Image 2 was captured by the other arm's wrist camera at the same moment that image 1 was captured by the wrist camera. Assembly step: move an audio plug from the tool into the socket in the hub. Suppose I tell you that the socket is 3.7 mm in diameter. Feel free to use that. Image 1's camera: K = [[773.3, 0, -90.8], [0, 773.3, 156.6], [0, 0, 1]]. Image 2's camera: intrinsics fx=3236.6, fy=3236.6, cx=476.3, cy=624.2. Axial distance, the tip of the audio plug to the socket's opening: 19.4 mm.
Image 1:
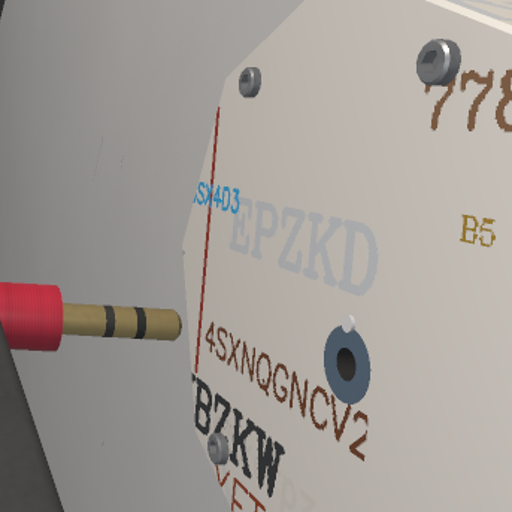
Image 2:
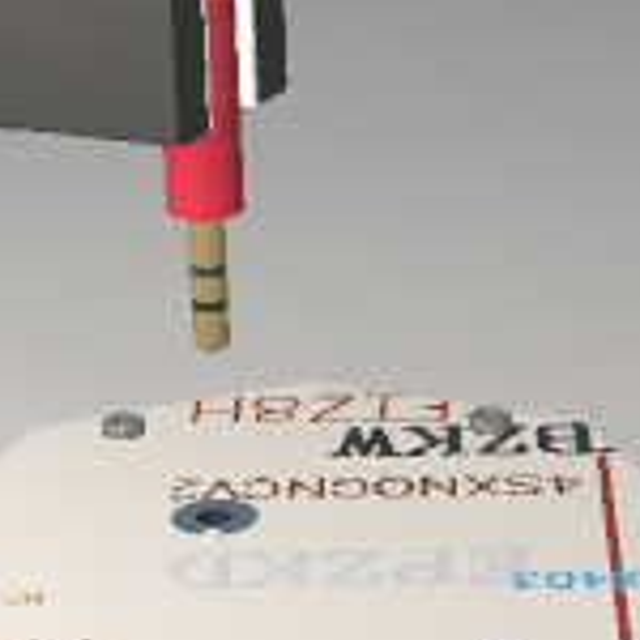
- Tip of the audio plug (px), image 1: [177, 325]
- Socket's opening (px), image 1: [346, 364]
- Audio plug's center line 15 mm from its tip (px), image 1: [46, 317]
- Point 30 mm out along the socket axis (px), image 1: [84, 349]
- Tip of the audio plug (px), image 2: [212, 347]
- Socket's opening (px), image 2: [214, 517]
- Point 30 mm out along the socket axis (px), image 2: [200, 231]
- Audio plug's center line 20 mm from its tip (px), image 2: [202, 146]
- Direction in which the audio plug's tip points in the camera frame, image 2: [0.01, 0.89, 0.45]
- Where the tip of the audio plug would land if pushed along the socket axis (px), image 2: [221, 530]
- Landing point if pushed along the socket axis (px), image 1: [344, 335]
